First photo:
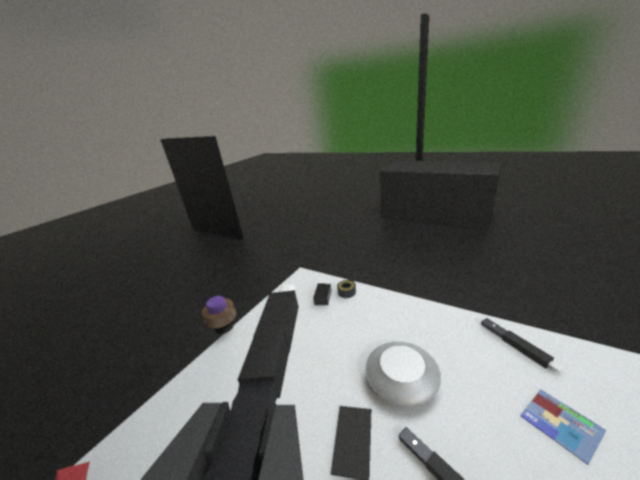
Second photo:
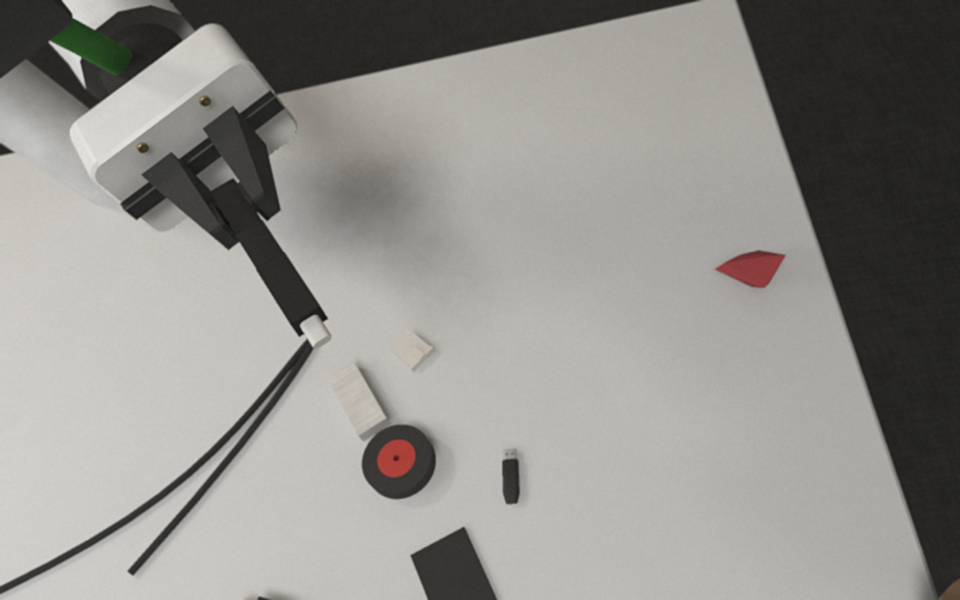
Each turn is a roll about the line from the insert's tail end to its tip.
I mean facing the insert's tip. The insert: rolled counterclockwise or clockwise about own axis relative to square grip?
clockwise
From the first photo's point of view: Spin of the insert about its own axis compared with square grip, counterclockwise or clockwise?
counterclockwise
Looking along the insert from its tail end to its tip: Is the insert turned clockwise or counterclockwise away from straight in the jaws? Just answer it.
counterclockwise
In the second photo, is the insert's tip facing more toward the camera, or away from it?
toward
